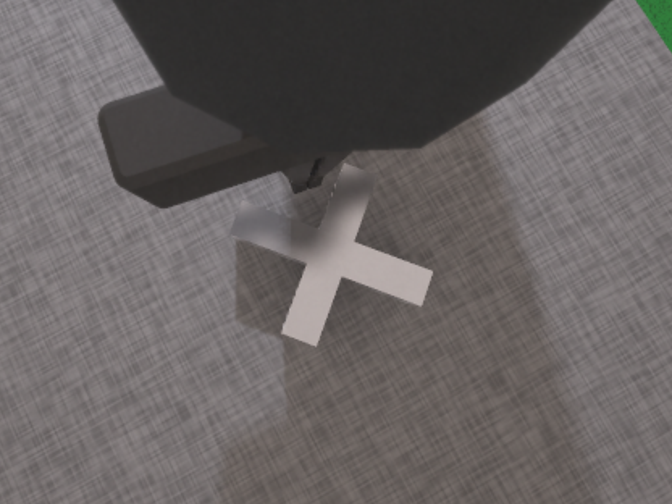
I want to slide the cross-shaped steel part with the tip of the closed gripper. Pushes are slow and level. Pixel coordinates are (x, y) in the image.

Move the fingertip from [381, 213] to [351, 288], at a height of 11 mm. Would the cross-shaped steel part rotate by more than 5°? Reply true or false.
true
